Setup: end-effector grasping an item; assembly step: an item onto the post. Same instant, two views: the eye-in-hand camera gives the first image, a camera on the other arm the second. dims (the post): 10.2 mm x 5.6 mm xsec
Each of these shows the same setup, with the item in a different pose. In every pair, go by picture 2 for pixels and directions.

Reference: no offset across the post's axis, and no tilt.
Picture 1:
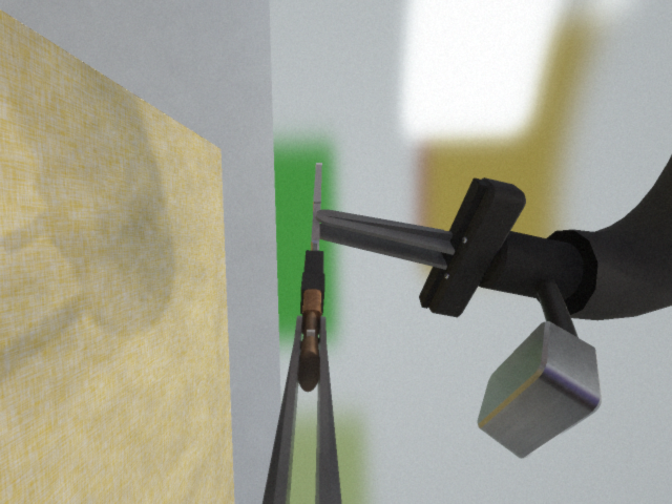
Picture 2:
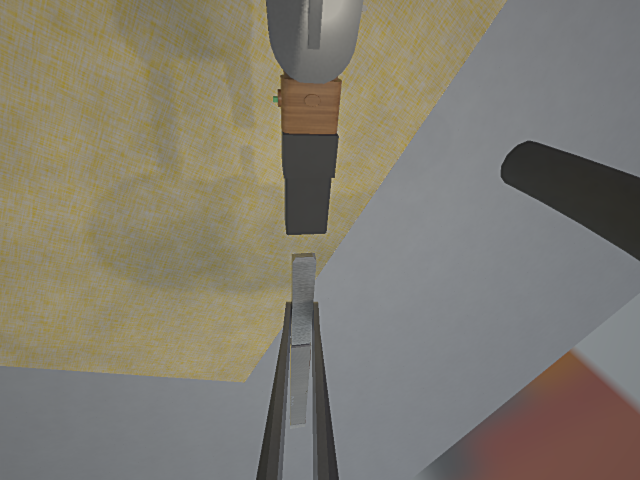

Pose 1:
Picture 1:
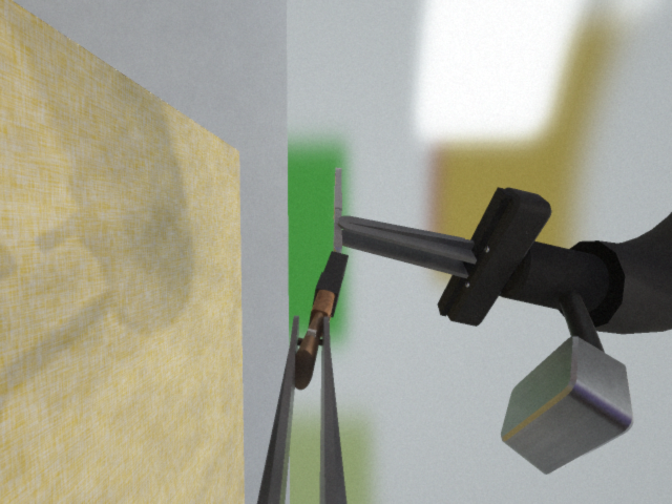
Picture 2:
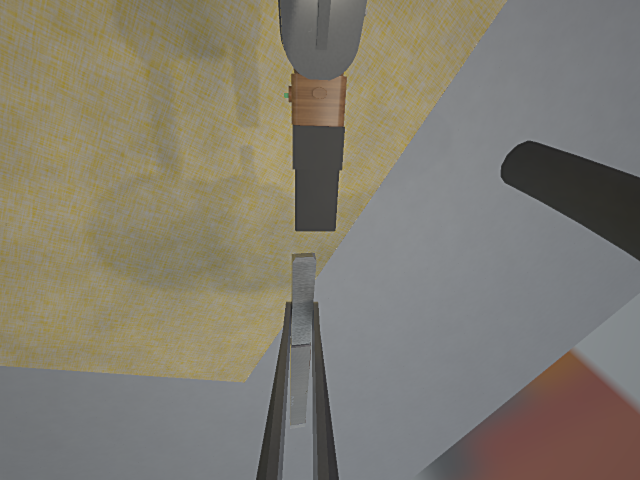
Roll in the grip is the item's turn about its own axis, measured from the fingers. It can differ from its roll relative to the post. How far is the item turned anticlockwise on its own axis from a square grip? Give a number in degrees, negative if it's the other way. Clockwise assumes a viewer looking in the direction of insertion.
-4.8
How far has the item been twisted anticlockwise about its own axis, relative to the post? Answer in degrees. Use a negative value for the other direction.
-4.8
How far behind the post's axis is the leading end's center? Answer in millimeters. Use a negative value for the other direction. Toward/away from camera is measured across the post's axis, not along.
+0.5
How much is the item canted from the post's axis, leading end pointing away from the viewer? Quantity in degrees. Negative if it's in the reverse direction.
-10.3
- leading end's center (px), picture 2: [314, 225]

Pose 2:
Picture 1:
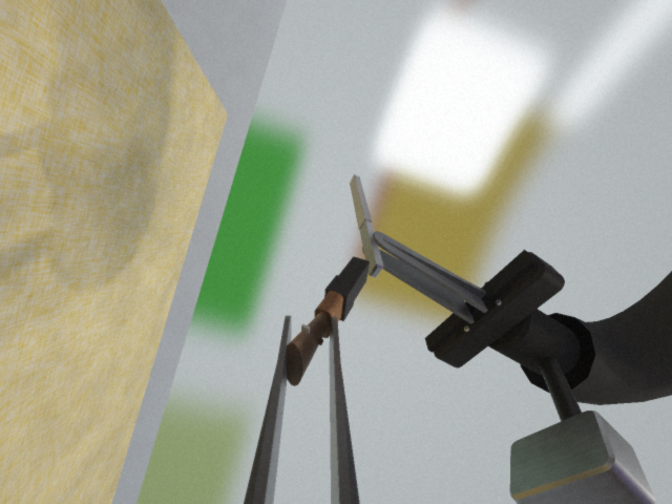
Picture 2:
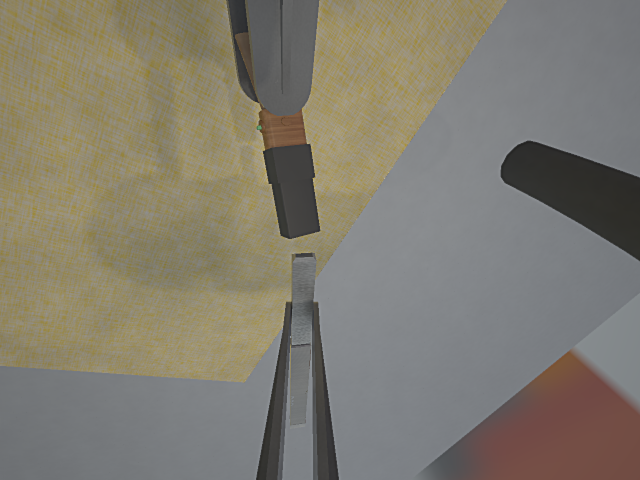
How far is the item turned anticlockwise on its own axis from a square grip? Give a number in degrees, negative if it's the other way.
-0.3
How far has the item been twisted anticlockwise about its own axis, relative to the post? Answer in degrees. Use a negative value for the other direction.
+20.7
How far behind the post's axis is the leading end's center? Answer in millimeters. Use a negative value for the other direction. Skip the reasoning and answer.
+12.0
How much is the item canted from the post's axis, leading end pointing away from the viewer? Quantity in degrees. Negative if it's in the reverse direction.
-23.8
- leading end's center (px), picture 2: [300, 233]

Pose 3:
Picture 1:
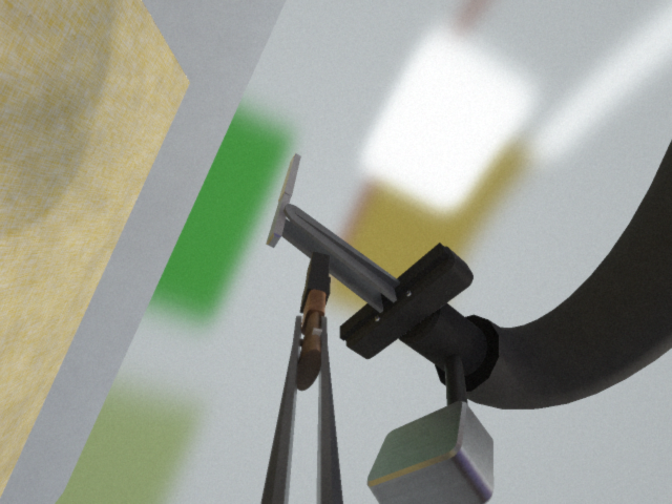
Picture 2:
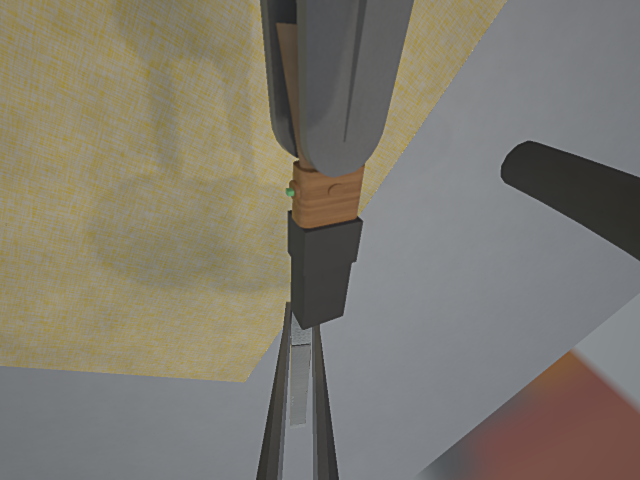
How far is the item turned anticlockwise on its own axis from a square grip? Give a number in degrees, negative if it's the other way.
-11.7
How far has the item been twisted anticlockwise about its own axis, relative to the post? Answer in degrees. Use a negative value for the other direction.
+17.3
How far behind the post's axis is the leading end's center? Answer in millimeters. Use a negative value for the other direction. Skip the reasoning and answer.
-30.6
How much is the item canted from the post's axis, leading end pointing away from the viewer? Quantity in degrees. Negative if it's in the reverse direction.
-2.9
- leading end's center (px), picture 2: [316, 311]
